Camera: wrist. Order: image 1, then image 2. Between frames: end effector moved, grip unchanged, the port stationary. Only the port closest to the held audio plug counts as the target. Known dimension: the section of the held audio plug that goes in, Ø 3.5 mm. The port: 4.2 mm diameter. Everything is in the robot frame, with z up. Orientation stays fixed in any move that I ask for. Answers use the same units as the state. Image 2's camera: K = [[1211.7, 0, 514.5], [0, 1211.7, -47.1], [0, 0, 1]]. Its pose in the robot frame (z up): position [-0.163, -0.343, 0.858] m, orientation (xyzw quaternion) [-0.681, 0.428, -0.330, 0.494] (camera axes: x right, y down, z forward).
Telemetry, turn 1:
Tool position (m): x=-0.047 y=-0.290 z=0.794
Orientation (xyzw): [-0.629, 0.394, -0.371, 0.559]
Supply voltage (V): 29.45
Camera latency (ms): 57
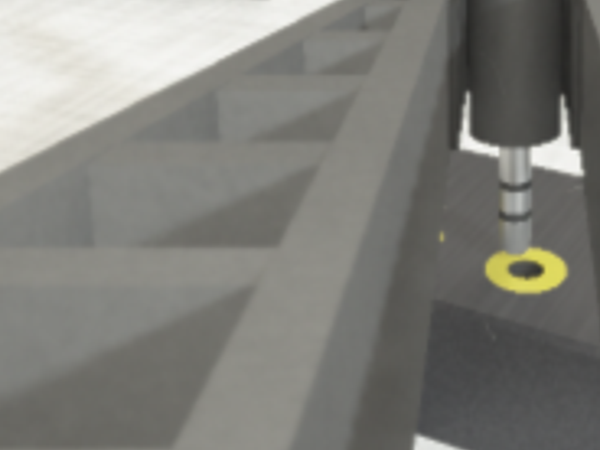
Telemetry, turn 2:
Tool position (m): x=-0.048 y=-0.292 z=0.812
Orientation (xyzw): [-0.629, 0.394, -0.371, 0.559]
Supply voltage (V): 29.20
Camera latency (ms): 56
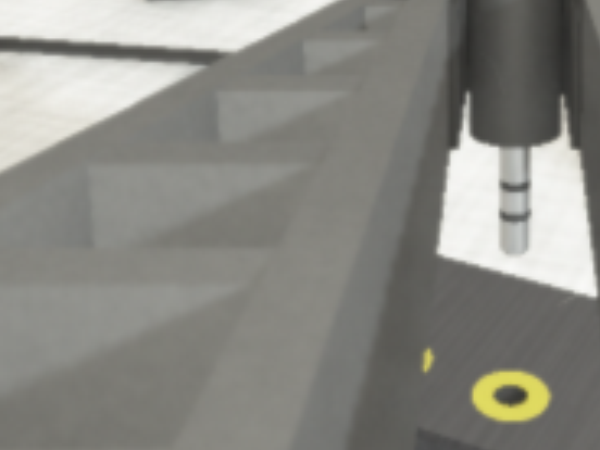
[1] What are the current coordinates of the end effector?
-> x=-0.048 y=-0.292 z=0.812
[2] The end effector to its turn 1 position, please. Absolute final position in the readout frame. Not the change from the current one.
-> x=-0.047 y=-0.290 z=0.794
